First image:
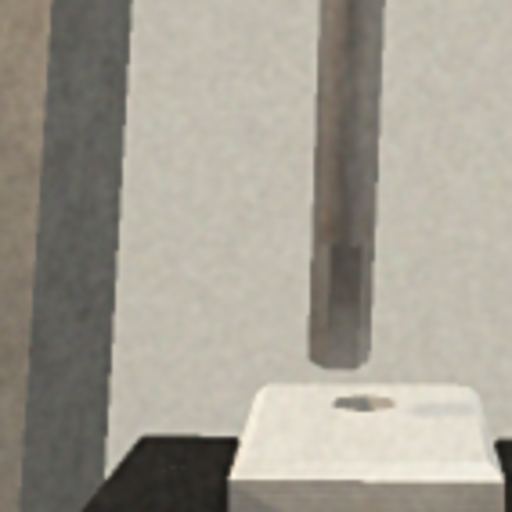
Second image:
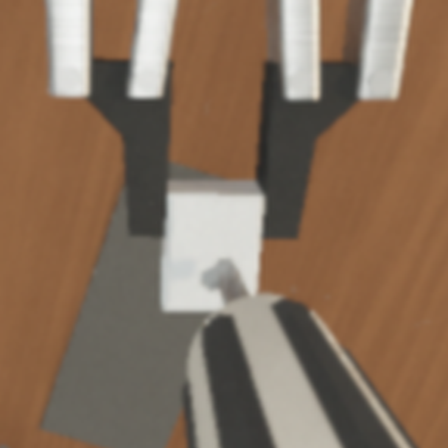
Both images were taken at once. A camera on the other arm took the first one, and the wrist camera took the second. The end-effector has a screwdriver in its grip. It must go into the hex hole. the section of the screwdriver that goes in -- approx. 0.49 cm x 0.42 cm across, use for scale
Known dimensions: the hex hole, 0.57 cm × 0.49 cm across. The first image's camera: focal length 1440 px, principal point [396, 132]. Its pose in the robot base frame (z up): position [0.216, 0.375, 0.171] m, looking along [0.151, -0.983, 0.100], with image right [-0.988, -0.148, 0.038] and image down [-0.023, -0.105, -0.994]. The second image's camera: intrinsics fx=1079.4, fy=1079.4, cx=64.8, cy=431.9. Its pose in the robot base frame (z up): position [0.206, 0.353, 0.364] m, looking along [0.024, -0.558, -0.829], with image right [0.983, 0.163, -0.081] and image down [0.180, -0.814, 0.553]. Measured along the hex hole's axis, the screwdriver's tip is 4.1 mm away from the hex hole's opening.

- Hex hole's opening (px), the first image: [364, 403]
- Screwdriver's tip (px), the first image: [338, 362]
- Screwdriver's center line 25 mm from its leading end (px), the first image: [350, 45]
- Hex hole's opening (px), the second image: [212, 279]
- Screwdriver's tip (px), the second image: [225, 268]
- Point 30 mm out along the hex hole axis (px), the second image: [224, 326]
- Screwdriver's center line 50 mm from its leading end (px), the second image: [244, 320]
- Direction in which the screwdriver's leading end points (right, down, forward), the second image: [0.08, -0.31, 0.95]
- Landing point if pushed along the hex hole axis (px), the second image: [223, 262]
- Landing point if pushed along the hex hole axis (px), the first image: [338, 414]
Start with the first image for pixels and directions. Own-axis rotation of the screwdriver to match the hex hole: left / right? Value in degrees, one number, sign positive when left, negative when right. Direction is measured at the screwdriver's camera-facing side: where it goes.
-22
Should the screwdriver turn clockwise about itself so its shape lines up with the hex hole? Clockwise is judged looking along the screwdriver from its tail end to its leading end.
No
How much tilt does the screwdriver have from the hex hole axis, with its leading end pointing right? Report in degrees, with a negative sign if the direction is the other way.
-1
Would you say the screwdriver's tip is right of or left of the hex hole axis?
Left
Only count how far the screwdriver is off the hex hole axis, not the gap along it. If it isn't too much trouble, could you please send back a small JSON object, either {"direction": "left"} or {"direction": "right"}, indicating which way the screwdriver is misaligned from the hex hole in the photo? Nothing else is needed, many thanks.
{"direction": "left"}
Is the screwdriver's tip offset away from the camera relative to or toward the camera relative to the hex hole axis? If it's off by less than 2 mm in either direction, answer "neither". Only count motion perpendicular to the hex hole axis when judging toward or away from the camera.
Toward
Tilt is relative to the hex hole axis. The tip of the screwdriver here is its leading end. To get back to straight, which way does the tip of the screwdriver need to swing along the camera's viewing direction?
Toward the camera
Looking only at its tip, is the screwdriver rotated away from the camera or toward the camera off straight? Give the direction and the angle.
Away from the camera, 6°
